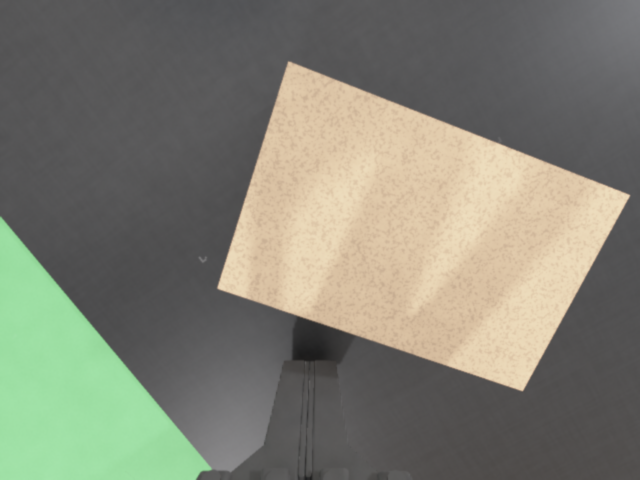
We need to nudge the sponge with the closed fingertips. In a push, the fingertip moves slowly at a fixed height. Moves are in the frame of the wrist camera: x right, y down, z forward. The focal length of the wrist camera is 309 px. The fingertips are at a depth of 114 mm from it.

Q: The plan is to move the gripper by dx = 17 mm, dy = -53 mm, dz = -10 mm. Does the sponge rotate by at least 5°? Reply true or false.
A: true

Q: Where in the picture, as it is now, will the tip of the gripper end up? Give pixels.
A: (358, 228)

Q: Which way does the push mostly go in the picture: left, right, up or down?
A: up

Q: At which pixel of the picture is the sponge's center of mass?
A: (404, 234)

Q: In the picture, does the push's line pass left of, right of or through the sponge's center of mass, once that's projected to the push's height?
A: Left of it

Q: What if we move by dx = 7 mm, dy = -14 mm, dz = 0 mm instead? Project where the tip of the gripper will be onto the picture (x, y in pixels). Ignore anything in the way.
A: (329, 336)
